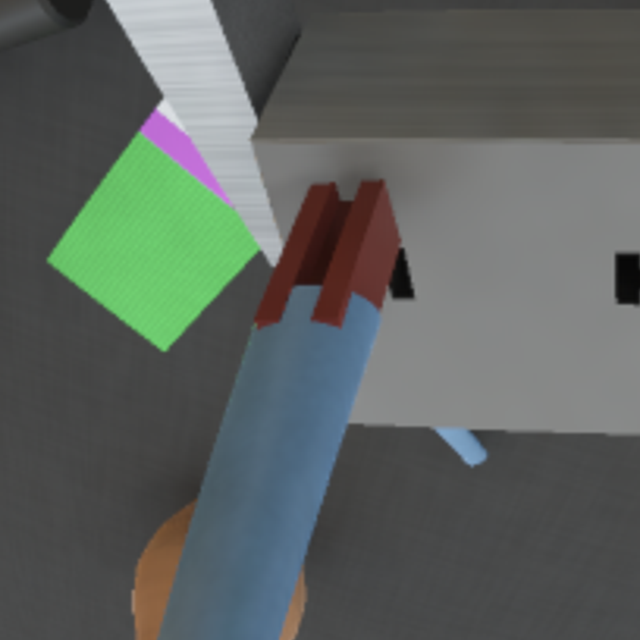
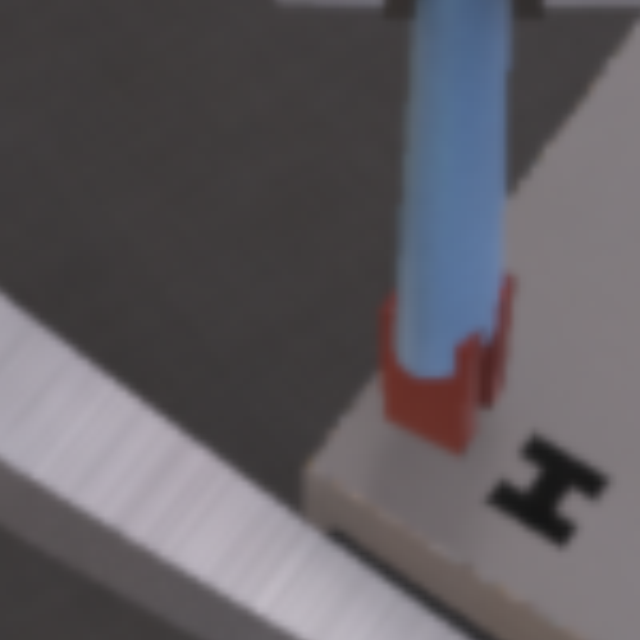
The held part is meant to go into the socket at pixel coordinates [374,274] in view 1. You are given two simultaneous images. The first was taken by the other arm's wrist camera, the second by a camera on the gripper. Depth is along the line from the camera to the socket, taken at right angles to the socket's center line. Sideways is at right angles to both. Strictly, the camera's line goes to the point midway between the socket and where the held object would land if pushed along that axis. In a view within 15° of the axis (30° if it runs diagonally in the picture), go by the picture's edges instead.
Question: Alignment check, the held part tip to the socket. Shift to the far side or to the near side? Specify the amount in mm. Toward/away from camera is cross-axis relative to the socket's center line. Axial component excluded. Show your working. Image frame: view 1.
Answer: View 1: tip at x=357, y=210, socket at x=374, y=274
View 2: tip at x=443, y=404, socket at x=548, y=490
Let g be the gap along the axis, d the offset away from view 1's camera, and s the offset to the right in view 1
s ≈ -2.6 mm
In view 1 it looks -3.9 mm out along the axis: 0.74 g + 0.67 d + 0.01 s = -3.9
In view 2 it looks 3.1 mm out along the axis: 0.4 g - 0.56 d + 0.72 s = 3.1
Solving: g = 1.7 mm, d = -7.7 mm
So: far side, 7.7 mm

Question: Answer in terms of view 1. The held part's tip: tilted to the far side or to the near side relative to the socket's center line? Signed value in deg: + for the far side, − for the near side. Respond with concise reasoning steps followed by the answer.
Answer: If it were straight, the held part would be seen about 45° from end-on
It's seen about 41° from end-on
Its tail end leans 45 - 41 = 4° to the near side, so its tip points to the far side
So: 4

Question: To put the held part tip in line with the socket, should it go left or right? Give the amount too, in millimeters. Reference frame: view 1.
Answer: right, 2.6 mm

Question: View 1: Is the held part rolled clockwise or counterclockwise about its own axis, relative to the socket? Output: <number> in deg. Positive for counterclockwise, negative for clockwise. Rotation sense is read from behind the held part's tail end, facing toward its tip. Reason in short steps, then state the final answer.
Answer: Across its tip, its midline runs from x=321, y=212 to x=393, y=208
Matched to the socket, that would run from x=320, y=210 to x=394, y=211
So it's rolled about 4° counterclockwise
So: 4

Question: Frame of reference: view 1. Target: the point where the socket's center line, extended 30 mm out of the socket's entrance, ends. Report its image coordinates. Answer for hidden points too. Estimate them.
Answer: x=284, y=635

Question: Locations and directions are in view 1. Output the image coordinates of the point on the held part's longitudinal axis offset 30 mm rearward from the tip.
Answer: x=233, y=584

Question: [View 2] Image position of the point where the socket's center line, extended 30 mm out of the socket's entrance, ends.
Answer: x=622, y=248

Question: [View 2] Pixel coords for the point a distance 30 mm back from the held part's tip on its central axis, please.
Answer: x=456, y=123

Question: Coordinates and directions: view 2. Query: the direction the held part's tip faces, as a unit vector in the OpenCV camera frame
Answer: [0.03, 0.62, 0.79]

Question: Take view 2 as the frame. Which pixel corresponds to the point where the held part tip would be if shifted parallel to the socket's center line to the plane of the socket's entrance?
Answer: x=441, y=416

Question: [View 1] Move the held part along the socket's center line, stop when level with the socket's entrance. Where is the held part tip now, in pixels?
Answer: x=362, y=195

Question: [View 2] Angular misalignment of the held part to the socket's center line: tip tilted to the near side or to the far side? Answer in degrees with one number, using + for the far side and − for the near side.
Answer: -1
